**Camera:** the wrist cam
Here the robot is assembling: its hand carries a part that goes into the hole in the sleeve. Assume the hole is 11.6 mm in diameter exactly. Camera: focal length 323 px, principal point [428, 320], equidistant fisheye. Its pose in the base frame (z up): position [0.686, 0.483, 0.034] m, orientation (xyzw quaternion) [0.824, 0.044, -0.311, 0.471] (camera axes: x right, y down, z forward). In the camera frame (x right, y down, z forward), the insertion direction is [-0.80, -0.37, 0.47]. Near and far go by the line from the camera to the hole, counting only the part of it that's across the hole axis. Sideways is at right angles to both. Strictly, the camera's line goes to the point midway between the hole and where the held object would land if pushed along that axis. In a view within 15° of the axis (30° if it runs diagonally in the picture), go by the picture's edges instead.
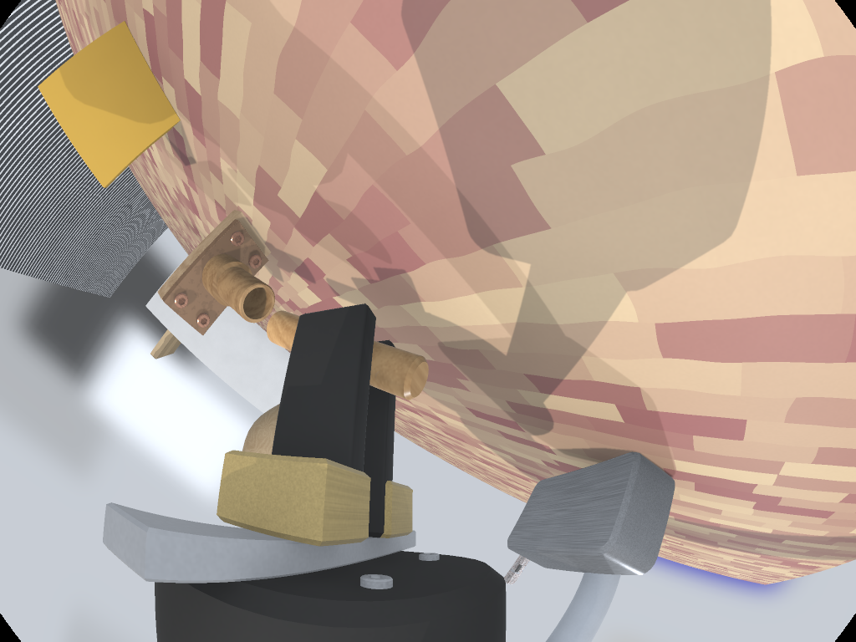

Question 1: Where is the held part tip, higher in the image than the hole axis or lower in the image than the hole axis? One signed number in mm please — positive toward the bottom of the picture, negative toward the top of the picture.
2.0
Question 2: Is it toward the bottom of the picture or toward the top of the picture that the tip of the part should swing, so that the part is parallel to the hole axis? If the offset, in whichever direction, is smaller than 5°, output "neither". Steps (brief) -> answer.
Tip at [278, 326]
50 mm back along its center line: [413, 377]
If it were straight, that would be at [395, 409]
The difference has a component of 36.4 px toward the top of the picture
At about 4.31 px/mm, that's 36.4 / 4.31 = 8.4 mm
Its tail end leans asin(8.4 / 50) = 10° that way, so its tip points toward the bottom of the picture
Answer: up
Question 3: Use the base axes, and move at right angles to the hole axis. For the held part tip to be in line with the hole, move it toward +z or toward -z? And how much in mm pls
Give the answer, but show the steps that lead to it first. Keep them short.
Move toward the bottom of the picture ≈ -2.0 mm, along [0.00, -0.12, 0.99]
Move away from the viewer ≈ -2.5 mm, along [0.00, -0.99, -0.12]
z: -2.0 × 0.99 + -2.5 × -0.12 = -1.7 mm
Answer: -z, 1.7 mm
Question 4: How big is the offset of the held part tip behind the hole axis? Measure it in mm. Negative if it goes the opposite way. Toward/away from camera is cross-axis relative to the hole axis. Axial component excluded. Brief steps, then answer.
Tip at [278, 326], hole at [258, 303]
Gap along the axis ≈ 13.5 mm
Pushed straight in, it lands at [259, 311]
Its miss has a component of 5.7 px away from the viewer
Scale that way ≈ 2.32 px/mm
Offset = 5.7 / 2.32 = 2.5 mm
Answer: 2.5
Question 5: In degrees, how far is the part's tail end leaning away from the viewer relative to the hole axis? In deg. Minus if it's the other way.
0
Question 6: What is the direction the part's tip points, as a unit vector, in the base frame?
[-0.99, -0.01, 0.17]
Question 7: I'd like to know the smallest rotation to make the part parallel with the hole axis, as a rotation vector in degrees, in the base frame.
[0, -10, -1]
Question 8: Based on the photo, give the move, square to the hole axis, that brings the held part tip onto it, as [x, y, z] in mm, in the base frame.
[0.0, 2.7, -1.7]
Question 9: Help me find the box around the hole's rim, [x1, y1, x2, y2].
[243, 287, 272, 319]
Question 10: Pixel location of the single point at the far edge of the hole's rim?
[268, 311]
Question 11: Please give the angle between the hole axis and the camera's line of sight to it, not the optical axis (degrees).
34°
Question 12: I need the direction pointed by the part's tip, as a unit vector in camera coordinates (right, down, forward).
[-0.88, -0.23, 0.41]
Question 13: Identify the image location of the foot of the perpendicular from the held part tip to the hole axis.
[276, 317]
